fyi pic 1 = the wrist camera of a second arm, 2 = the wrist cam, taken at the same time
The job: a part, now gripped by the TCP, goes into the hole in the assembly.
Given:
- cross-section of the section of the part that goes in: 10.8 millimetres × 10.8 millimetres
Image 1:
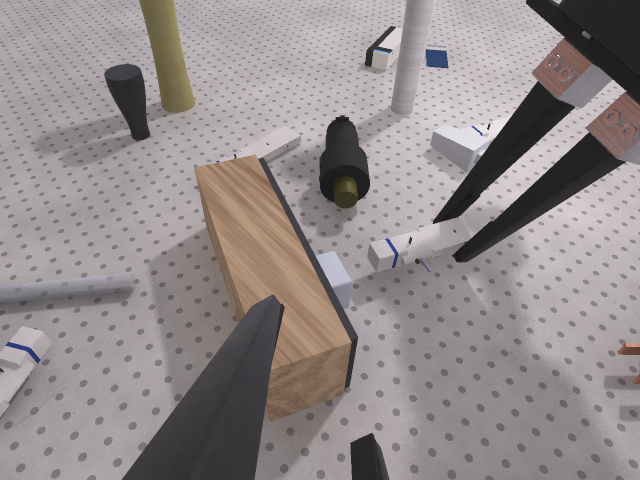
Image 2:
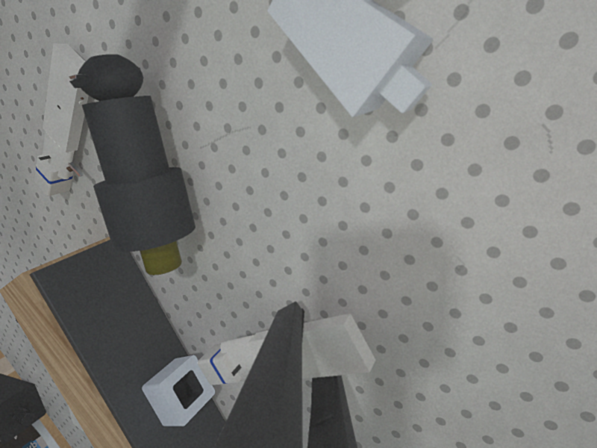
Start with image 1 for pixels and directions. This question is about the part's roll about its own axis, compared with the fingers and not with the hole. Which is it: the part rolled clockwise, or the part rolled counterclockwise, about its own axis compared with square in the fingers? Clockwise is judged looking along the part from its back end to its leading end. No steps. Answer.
Clockwise
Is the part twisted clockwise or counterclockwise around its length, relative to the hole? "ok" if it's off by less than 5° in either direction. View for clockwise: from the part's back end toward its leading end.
ok
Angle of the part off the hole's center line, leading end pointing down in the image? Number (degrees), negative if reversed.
0
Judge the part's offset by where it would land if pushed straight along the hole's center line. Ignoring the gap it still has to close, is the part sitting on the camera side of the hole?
No
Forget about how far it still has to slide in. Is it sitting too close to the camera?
No
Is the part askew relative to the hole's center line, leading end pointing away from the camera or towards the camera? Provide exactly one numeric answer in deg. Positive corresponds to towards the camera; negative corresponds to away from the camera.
0
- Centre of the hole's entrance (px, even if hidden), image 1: [341, 279]
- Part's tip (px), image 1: [373, 258]
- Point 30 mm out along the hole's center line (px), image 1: [400, 261]
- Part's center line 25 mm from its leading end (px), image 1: [418, 244]
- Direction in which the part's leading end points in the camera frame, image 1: [-0.93, 0.25, -0.26]
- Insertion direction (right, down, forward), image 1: [-0.93, 0.25, -0.26]
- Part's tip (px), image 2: [212, 364]
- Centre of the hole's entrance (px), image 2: [188, 389]
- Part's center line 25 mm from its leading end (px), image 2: [257, 357]
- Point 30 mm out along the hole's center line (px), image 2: [235, 384]
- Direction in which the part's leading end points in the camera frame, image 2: [-0.74, 0.32, 0.59]
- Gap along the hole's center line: 20.2 mm
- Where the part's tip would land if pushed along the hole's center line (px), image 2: [183, 369]
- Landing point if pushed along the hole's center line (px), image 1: [333, 269]
